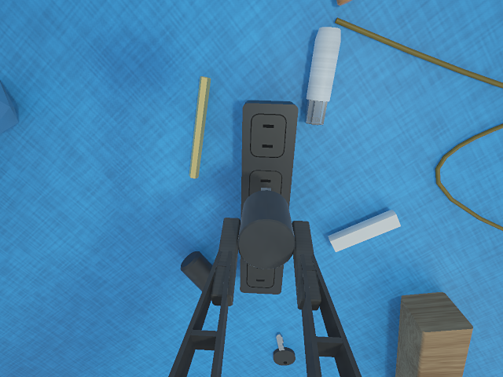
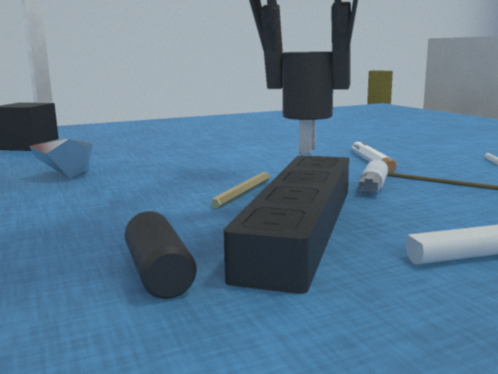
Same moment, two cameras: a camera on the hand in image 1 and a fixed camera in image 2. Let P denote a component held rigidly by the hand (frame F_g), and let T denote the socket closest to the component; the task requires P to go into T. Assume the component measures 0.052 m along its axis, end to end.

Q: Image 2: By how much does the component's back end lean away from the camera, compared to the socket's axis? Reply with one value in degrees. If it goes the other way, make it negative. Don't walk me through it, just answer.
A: 0
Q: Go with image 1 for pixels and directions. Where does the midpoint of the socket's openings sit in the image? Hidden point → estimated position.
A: x=265, y=189
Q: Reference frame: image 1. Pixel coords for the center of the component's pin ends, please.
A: x=265, y=197
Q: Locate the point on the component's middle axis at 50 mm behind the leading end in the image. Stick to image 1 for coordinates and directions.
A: x=266, y=243
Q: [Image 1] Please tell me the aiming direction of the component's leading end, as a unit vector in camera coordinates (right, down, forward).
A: [0.04, -0.39, 0.92]
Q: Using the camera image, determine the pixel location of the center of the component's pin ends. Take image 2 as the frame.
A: x=307, y=151
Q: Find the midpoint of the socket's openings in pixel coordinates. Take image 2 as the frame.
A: x=306, y=176
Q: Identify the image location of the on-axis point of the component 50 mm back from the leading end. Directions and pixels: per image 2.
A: x=308, y=56
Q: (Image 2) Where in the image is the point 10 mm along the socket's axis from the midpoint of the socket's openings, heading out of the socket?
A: x=307, y=158
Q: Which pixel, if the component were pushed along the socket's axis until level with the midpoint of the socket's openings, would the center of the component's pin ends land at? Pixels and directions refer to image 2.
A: x=306, y=176
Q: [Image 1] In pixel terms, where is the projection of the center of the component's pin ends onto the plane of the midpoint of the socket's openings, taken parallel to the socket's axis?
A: x=265, y=189
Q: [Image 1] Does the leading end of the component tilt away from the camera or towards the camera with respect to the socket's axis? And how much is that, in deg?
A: 0°
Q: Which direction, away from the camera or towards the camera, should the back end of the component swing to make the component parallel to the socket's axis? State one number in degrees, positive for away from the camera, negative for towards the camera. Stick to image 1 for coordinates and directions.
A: 0
